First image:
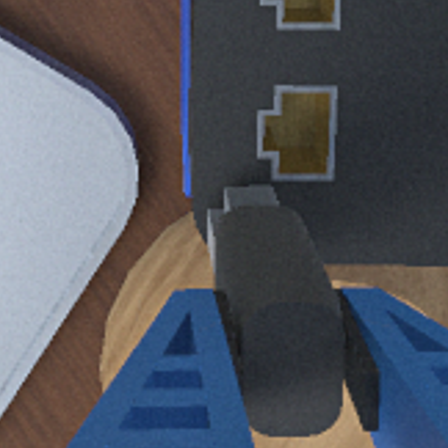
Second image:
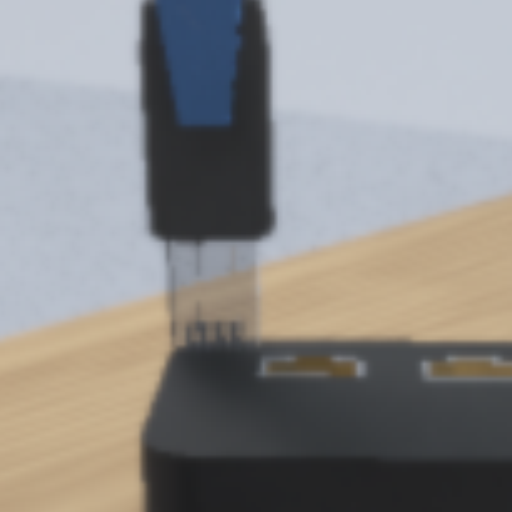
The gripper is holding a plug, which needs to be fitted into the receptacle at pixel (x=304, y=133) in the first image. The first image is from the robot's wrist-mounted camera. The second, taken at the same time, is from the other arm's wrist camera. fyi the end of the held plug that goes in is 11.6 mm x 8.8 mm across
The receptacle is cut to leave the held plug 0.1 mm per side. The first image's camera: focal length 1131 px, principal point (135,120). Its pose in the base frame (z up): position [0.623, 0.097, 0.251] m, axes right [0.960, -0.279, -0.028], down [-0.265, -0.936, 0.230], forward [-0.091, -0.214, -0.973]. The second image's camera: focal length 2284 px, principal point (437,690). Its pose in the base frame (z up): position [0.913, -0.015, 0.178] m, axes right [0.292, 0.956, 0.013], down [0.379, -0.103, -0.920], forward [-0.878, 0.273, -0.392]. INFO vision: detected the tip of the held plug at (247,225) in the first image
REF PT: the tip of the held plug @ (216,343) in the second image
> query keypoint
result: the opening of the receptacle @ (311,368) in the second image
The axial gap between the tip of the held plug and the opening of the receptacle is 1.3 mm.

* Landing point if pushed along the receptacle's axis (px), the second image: (216,352)
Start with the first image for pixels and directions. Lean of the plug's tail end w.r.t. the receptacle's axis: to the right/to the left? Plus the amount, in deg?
Right, 2°
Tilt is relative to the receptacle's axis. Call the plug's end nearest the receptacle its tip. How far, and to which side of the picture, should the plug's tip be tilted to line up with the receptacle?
2° to the right
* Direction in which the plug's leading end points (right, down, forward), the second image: [0.00, 0.91, 0.42]
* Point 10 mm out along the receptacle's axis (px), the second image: (311,292)
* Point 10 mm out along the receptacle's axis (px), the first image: (313,152)
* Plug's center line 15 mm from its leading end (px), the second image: (212,232)
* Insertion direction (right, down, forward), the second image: [-0.01, 0.92, 0.39]
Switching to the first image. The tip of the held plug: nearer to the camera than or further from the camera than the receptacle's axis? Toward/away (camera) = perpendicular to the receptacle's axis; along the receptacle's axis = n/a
Further
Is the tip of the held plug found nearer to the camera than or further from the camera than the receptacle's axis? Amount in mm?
Further, 9.8 mm
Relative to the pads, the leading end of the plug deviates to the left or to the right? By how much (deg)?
0°
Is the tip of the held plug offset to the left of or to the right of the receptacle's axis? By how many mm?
Left, 11.4 mm
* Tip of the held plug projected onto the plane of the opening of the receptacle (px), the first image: (246,222)
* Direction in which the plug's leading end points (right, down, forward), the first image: [-0.01, -0.24, 0.97]
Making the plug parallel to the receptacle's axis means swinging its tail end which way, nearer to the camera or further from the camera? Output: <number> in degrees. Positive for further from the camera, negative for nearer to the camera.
-1
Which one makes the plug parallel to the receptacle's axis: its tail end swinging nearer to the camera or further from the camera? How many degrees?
Nearer, 1°
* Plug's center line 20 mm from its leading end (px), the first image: (264,279)
